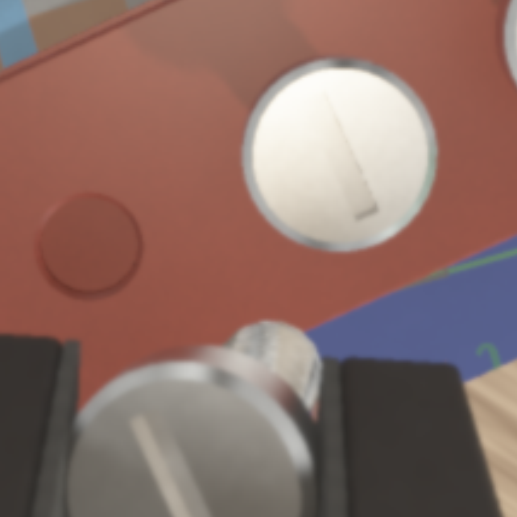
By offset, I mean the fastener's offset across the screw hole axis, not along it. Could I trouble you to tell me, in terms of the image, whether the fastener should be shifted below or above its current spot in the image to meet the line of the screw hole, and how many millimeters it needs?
Above, 5.5 mm
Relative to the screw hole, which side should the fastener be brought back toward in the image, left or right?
Left
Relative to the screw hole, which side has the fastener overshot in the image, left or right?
Right
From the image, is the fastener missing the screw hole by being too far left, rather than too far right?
No
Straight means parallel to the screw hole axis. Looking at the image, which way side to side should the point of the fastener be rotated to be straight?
Left
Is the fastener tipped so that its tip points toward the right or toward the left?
Its tip points toward the right.
